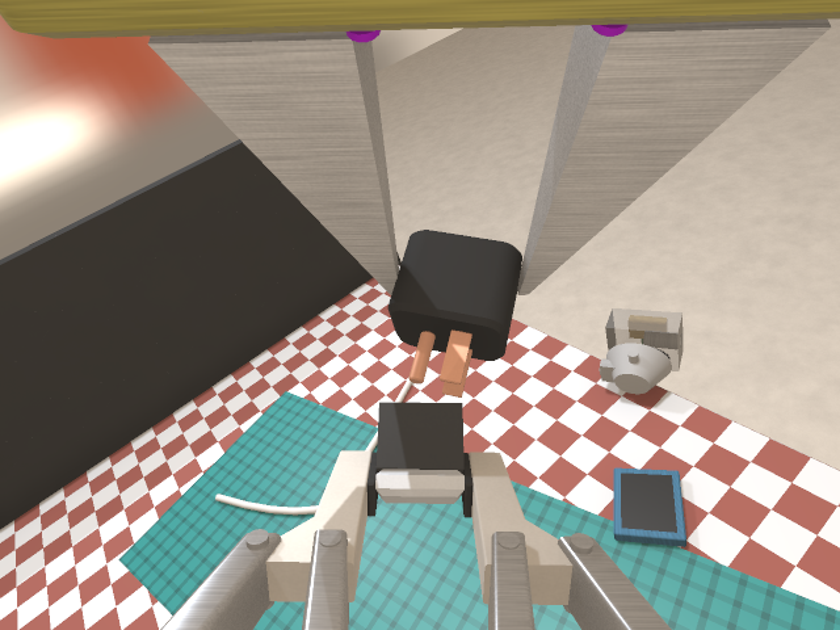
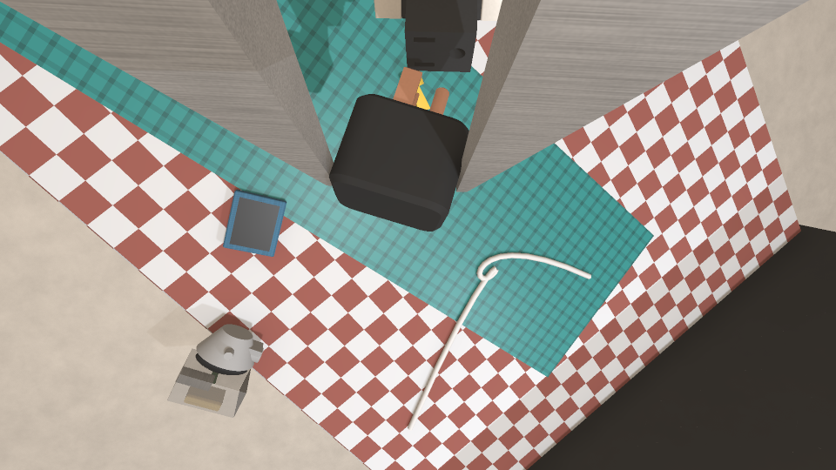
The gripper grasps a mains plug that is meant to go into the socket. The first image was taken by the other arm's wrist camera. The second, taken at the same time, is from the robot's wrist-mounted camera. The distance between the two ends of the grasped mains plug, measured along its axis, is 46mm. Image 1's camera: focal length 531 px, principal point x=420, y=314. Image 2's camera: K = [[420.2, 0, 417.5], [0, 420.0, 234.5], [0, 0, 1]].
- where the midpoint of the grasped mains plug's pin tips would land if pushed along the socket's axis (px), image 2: x=427, y=61
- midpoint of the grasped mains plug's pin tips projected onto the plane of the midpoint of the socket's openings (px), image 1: x=434, y=416
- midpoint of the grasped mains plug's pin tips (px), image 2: x=426, y=85
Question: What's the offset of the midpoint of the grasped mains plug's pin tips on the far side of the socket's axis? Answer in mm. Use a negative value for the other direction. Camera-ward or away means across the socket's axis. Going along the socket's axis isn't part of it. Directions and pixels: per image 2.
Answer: 4.5
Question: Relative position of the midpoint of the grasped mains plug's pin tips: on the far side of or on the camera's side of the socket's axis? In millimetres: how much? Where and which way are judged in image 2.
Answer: 4.5 mm to the far side
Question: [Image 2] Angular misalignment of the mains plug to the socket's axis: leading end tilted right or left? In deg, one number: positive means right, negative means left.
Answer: 13.7
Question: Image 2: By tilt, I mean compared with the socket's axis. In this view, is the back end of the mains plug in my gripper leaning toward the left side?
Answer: Yes
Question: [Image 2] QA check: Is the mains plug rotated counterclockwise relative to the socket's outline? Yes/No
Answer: No
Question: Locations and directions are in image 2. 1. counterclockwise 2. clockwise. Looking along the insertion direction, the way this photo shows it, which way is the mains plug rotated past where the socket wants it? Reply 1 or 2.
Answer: 2
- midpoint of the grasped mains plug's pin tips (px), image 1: x=434, y=385
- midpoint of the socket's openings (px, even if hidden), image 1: x=420, y=412
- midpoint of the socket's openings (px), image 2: x=439, y=53
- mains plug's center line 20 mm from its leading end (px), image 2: x=409, y=137
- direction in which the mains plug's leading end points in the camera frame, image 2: [0.28, -0.93, 0.23]
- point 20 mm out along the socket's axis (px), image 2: x=437, y=107
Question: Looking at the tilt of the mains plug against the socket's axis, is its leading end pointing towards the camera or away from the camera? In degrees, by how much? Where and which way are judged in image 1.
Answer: 0.5° away
